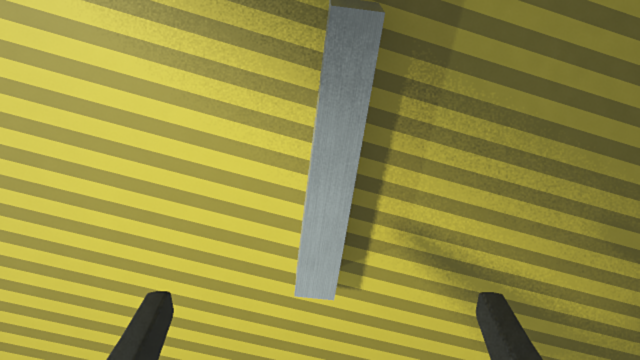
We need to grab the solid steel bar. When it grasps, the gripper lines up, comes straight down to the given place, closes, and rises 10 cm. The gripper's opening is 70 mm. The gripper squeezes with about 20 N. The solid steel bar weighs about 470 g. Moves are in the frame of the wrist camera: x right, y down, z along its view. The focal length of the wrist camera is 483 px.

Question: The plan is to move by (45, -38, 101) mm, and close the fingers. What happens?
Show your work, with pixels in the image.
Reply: Open fingertips: (345, 157) and (504, 157)
Their height above the table: 9 mm
Way in: a finger hits the solid steel bar at (346, 166).
Answer: A finger hits the solid steel bar on the way in.
